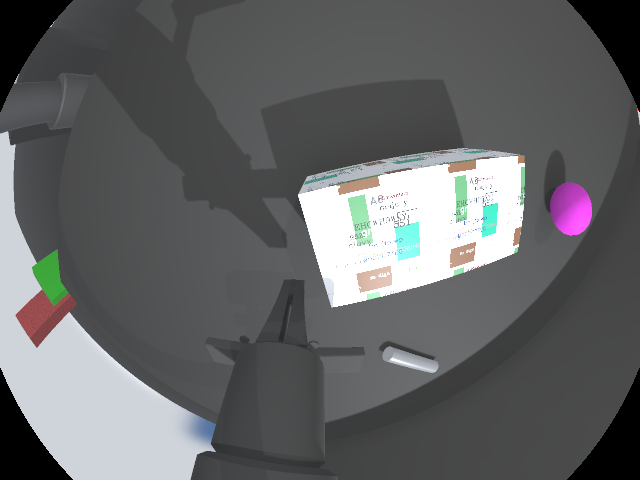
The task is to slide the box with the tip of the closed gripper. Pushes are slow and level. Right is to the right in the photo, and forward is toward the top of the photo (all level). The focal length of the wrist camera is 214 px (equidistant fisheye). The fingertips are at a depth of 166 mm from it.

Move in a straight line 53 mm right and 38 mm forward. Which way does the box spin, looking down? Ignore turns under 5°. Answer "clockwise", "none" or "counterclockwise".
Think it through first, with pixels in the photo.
The push goes from [294, 285] to [365, 242].
In the photo, it goes mostly right.
The center of mass is at [418, 210].
The push's line passes through the center of mass.
Pushing right, through the center of mass, slides it with almost no turn.
Answer: none
